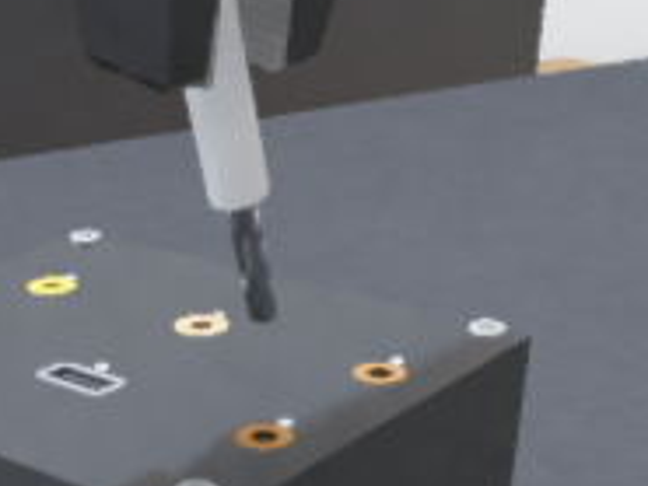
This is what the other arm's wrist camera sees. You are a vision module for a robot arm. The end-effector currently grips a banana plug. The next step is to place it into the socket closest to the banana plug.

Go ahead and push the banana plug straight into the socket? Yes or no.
No. Tilt the banana plug's rear end 10 deg to the right and 11 deg away from the viewer, pivoting on its tip. Move the banana plug 6 mm toward the viewer. Then slide it straight in.
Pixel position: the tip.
[263, 318]
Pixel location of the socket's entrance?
[264, 436]
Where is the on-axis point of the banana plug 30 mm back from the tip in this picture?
[220, 99]
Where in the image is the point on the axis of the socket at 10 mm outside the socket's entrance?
[264, 368]
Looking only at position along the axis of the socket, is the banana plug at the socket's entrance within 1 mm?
no
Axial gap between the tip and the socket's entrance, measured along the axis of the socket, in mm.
15 mm
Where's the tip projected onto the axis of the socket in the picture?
[263, 334]
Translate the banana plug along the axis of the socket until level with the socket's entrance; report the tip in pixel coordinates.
[264, 418]
